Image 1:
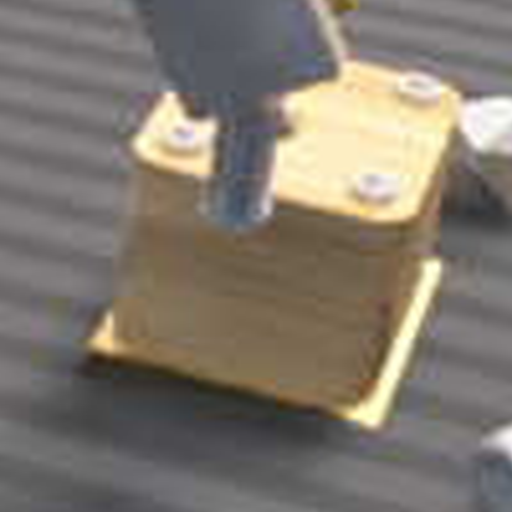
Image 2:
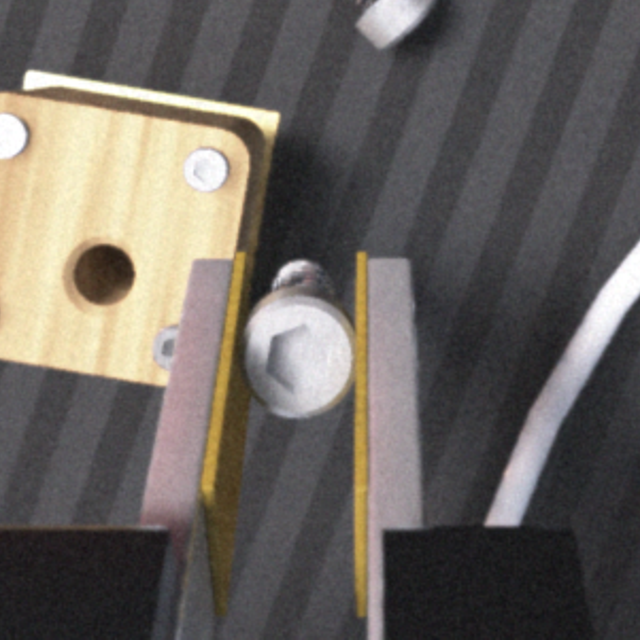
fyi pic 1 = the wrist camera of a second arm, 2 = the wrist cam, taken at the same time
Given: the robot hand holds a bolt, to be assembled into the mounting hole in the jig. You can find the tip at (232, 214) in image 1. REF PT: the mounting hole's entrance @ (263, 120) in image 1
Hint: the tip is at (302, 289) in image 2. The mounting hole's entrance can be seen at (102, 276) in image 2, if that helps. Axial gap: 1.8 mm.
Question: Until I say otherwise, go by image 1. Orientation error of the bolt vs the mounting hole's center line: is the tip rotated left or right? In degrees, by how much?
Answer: left, 1 deg

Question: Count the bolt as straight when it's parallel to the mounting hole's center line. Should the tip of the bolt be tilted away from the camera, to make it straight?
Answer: No

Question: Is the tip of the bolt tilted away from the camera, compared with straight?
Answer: Yes

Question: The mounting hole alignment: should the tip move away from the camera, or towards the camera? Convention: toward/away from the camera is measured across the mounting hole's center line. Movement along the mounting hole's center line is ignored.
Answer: away

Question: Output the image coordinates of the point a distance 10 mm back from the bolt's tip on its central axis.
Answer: (245, 141)

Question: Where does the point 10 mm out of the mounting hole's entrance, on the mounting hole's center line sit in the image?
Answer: (274, 50)

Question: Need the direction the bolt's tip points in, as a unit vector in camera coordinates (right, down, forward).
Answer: [-0.11, 0.82, 0.57]

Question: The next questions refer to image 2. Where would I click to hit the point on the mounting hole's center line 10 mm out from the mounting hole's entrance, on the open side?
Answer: (84, 293)

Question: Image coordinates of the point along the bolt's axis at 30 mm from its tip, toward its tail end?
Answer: (299, 348)

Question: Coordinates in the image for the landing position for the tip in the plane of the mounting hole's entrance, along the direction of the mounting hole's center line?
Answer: (303, 286)

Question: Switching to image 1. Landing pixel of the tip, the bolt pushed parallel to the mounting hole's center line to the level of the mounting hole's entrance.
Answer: (230, 227)

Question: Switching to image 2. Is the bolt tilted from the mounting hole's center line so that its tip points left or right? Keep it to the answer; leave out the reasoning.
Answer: left

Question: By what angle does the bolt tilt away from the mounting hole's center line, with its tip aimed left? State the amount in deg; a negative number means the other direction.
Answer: +2

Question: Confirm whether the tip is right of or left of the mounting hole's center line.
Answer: right

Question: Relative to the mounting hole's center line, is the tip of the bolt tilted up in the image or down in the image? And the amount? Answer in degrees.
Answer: down, 1 deg
